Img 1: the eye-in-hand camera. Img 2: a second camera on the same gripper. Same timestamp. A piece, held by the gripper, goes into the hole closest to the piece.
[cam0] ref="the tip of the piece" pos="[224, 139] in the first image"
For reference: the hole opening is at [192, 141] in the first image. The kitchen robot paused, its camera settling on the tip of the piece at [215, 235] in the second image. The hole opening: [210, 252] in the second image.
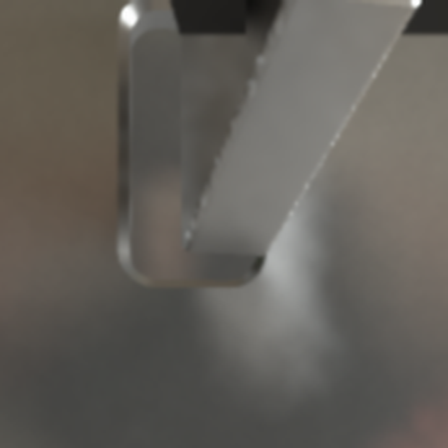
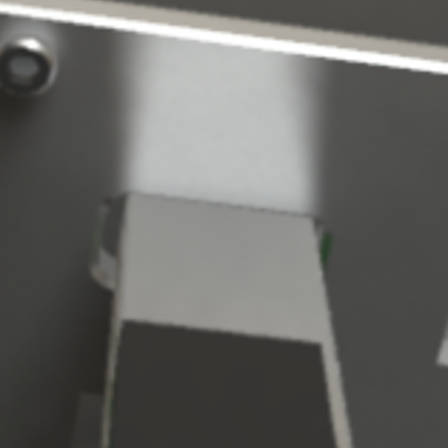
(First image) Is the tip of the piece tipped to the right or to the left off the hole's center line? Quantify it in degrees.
left, 8°
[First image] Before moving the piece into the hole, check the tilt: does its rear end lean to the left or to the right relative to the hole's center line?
right
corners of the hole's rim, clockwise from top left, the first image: [128, 4], [256, 7], [256, 277], [128, 275]
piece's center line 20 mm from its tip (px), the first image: [272, 22]
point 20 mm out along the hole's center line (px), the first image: [191, 27]
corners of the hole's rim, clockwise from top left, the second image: [109, 196], [327, 224], [308, 306], [95, 280]
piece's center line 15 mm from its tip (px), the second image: [218, 313]
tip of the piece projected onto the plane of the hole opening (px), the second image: [215, 231]
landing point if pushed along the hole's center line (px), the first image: [224, 142]
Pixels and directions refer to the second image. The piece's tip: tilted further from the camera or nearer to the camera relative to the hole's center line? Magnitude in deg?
further, 8°
